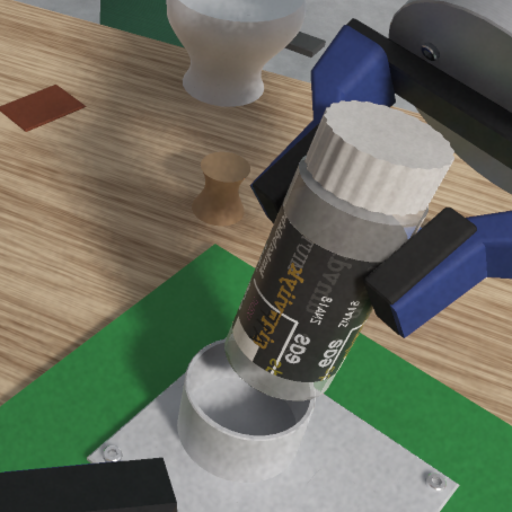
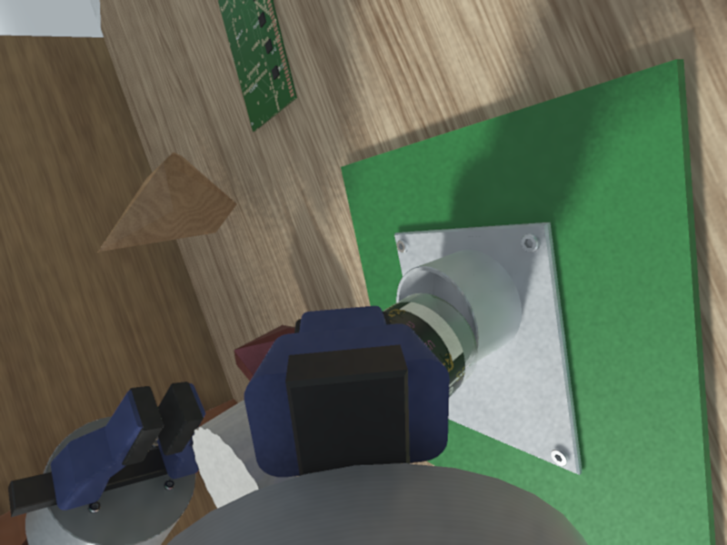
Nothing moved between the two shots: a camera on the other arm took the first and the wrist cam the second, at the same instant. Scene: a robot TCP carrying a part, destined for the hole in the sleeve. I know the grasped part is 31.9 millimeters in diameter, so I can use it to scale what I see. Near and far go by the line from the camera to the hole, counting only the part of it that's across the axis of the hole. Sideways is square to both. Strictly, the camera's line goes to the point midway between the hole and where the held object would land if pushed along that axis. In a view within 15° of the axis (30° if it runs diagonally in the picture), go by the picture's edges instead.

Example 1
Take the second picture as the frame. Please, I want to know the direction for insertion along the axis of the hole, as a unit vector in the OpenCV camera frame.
[0.79, -0.27, 0.54]
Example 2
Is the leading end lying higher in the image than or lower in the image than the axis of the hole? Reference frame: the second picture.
Lower
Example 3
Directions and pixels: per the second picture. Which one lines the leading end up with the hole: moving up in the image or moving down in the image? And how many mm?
Up, 5 mm
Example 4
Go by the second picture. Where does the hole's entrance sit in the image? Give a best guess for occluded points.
(432, 320)
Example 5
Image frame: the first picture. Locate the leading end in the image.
(275, 364)
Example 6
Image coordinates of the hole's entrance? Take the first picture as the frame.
(250, 385)
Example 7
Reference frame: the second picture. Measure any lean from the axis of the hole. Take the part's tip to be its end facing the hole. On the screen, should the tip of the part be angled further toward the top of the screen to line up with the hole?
No
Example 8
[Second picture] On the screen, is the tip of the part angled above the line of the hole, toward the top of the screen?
Yes
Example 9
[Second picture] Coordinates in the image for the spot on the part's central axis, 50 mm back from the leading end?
(323, 424)
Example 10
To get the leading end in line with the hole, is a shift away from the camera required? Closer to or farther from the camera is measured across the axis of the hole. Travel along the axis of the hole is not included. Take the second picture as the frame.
Yes
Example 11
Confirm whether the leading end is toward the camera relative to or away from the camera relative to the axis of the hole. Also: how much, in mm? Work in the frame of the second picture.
Toward, 5 mm
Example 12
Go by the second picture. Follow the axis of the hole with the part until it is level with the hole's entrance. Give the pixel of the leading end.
(449, 330)
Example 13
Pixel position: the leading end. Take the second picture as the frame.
(435, 337)
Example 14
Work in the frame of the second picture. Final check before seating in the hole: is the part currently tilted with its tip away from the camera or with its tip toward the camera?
It is tilted with its tip 9° away from the camera.
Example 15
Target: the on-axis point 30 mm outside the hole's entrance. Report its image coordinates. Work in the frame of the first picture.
(269, 316)
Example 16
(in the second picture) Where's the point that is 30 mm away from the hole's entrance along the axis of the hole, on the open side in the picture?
(363, 352)
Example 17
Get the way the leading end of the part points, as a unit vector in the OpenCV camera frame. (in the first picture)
[-0.19, 0.73, 0.66]
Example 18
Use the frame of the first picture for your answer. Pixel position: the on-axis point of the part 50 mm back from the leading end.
(344, 224)
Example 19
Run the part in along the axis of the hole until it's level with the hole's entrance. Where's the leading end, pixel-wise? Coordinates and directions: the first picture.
(271, 377)
